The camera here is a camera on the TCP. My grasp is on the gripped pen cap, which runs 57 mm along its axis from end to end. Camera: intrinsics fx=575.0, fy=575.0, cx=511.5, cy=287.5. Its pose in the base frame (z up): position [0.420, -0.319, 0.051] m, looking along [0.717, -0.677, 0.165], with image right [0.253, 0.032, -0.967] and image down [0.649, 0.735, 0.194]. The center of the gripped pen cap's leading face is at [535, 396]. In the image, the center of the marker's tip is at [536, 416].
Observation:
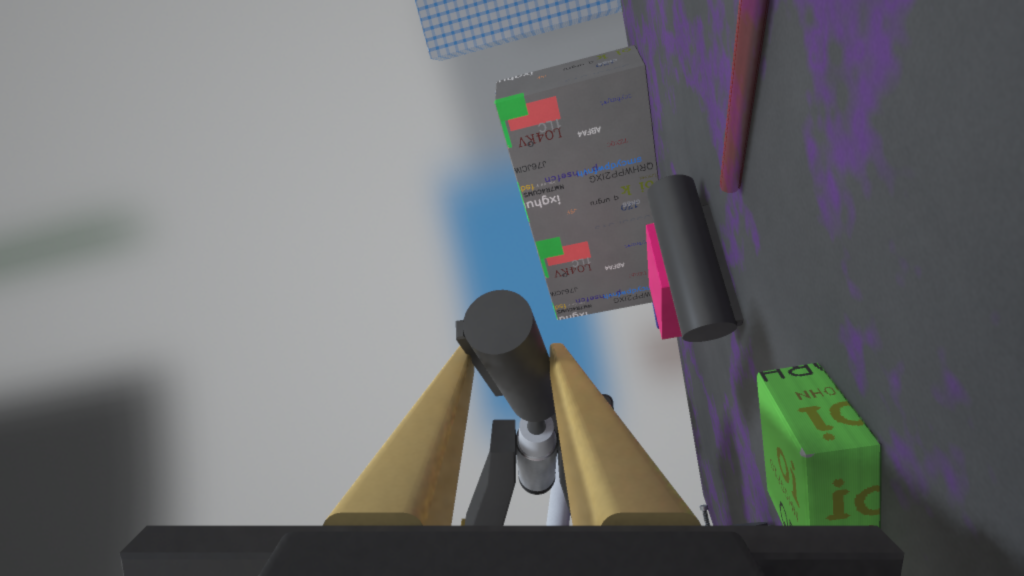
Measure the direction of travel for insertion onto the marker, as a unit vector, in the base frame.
[0.97, -0.14, 0.21]
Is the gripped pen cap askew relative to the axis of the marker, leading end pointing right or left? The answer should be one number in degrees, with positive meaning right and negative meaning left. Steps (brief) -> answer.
Leading end at [535, 396]
50 mm back along its center line: [503, 333]
If it were straight, that would be at [535, 316]
The difference has a component of 31.1 px left
At about 3.89 px/mm, that's 31.1 / 3.89 = 8.0 mm
Its back end leans asin(8.0 / 50) = 9° that way, so its leading end points right
Answer: +9
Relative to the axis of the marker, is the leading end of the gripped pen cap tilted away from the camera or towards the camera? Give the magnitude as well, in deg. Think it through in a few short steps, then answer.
Leading end at [535, 396]
50 mm back along its center line: [503, 333]
If it were straight, that would be at [535, 316]
The difference has a component of 15.6 px towards the camera
At about 3.34 px/mm, that's 15.6 / 3.34 = 4.7 mm
Its back end leans asin(4.7 / 50) = 5° that way, so its leading end points away from the camera
Answer: Away, 5°
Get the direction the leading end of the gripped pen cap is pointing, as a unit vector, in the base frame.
[0.97, -0.22, 0.04]
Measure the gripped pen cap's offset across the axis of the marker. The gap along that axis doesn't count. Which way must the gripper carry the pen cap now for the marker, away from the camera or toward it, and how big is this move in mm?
Away from the camera, 4.3 mm.
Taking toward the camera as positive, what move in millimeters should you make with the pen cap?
-4.3 mm
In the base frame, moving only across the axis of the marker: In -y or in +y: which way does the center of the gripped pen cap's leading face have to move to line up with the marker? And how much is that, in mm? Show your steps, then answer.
Move right ≈ 0.2 mm, along [0.22, 0.05, -0.97]
Move away from the camera ≈ 4.3 mm, along [-0.12, -0.99, -0.08]
y: 0.2 × 0.05 + 4.3 × -0.99 = -4.2 mm
Answer: -y, 4.2 mm
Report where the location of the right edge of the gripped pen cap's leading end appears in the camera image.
[562, 394]
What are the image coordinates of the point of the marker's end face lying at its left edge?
[530, 416]
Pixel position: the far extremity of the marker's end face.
[536, 410]
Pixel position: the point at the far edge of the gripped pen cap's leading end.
[535, 371]
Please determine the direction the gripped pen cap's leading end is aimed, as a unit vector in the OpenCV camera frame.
[0.20, 0.48, 0.85]
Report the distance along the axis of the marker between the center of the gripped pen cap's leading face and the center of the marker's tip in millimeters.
27.6 mm
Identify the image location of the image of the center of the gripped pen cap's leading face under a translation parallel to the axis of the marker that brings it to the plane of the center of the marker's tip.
[536, 427]
